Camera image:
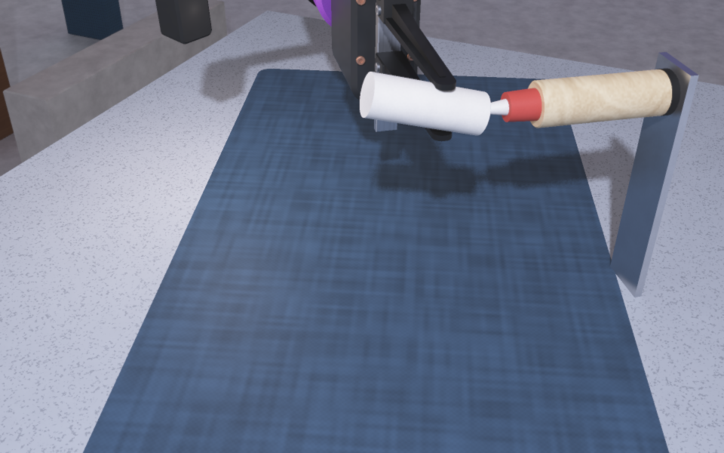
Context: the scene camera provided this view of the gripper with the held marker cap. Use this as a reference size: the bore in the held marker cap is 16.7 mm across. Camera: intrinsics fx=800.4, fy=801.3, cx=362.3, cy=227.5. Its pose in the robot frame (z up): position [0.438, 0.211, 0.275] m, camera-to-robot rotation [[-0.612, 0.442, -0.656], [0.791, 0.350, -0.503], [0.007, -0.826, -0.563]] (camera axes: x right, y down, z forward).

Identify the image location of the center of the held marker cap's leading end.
(480, 113)
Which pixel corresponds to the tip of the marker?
(485, 109)
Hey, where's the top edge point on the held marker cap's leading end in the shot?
(483, 91)
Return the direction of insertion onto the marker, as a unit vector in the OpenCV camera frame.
[0.98, -0.12, 0.19]
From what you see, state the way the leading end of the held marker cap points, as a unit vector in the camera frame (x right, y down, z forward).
[0.95, 0.11, 0.31]
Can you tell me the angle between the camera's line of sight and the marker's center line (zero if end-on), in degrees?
70
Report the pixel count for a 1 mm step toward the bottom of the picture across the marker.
2.2
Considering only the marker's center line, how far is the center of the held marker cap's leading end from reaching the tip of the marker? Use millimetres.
2.6 mm
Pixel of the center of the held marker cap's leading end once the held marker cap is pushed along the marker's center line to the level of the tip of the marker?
(486, 113)
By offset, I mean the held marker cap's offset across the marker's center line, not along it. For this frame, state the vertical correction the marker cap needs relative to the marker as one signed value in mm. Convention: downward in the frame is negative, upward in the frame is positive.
+1.9 mm
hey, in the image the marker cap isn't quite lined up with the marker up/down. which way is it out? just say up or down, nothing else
down
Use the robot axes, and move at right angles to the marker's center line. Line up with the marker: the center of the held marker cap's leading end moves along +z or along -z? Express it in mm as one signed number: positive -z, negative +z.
-1.7
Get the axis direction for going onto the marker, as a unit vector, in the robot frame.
[-0.77, 0.64, 0.00]
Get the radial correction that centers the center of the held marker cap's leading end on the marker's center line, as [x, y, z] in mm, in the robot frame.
[-0.6, -0.7, 1.7]
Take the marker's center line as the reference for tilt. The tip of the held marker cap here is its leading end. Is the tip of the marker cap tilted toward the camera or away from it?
away
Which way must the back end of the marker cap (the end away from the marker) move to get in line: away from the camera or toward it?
Away from the camera
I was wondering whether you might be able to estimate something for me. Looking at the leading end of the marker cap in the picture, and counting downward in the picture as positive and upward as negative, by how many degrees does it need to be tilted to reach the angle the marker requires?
-14°
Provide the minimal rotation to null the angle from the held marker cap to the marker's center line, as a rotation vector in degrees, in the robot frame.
[9, 11, 1]
